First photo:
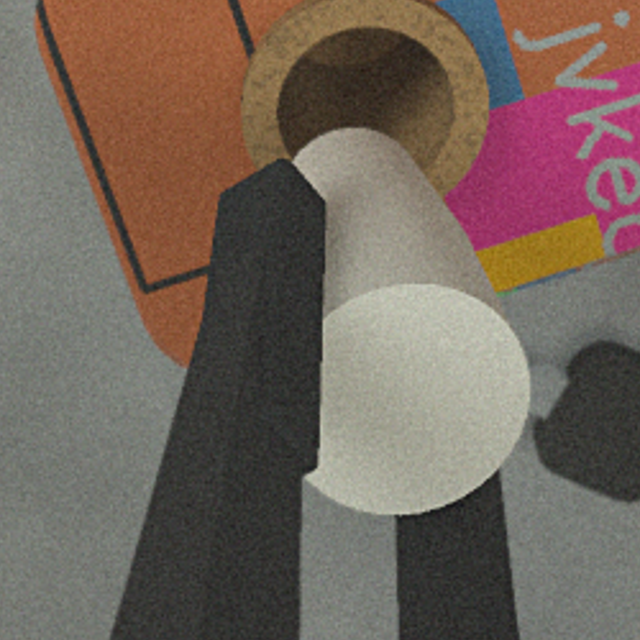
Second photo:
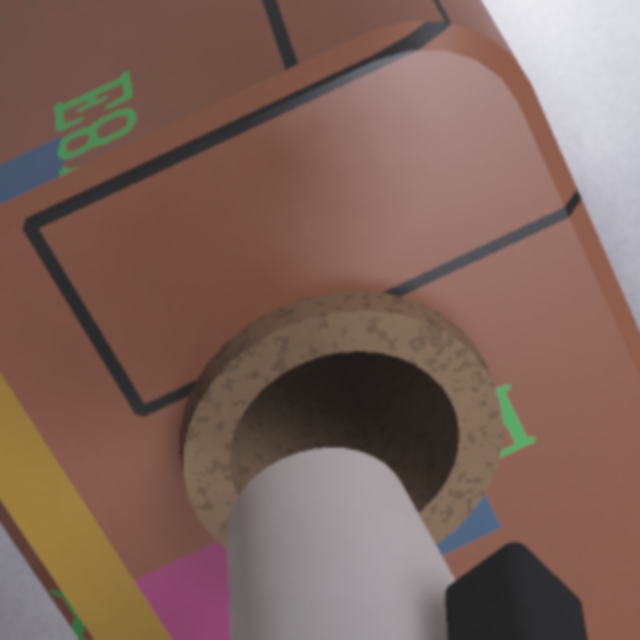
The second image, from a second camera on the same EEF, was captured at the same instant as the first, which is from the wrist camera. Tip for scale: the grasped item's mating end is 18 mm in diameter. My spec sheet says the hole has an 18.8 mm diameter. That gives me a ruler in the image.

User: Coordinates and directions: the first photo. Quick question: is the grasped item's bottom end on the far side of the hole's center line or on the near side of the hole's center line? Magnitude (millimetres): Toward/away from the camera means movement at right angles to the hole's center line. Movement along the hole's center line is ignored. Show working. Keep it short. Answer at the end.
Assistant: The first photo: leading end at (351, 194), hole at (366, 111)
The second photo: leading end at (317, 522), hole at (345, 450)
Let g be the gap along the axis, d the offset away from the first photo's camera, and s the offset to the right in the first photo
s ≈ -2.9 mm
In the first photo it looks 7.5 mm out along the axis: 0.41 g + 0.91 d + 0.02 s = 7.5
In the second photo it looks 4.5 mm out along the axis: 0.6 g + 0.03 d + 0.8 s = 4.5
Solving: g = 11.2 mm, d = 3.3 mm
=> 3.3 mm to the far side

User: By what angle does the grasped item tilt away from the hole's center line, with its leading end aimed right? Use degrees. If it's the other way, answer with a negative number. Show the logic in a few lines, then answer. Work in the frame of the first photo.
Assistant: Leading end at (351, 194)
30 mm back along its center line: (395, 361)
If it were straight, that would be at (376, 372)
The difference has a component of 20.5 px right
At about 12.74 px/mm, that's 20.5 / 12.74 = 1.6 mm
Its rear end leans asin(1.6 / 30) = 3° that way, so its leading end points left
=> -3

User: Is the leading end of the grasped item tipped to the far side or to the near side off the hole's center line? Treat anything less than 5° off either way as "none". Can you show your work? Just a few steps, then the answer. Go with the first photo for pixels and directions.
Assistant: Leading end at (351, 194)
30 mm back along its center line: (395, 361)
If it were straight, that would be at (376, 372)
The difference has a component of 7.2 px to the near side
At about 11.36 px/mm, that's 7.2 / 11.36 = 0.6 mm
Its rear end leans asin(0.6 / 30) = 1° that way, so its leading end points to the far side
=> none
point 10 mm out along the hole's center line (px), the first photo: (374, 153)
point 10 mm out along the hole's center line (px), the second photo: (367, 528)
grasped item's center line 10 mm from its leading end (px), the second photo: (344, 615)
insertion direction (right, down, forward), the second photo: [-0.19, -0.41, 0.89]
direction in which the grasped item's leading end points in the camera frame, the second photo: [-0.22, -0.44, 0.87]
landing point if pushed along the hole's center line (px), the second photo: (296, 435)
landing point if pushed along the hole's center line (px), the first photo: (344, 145)
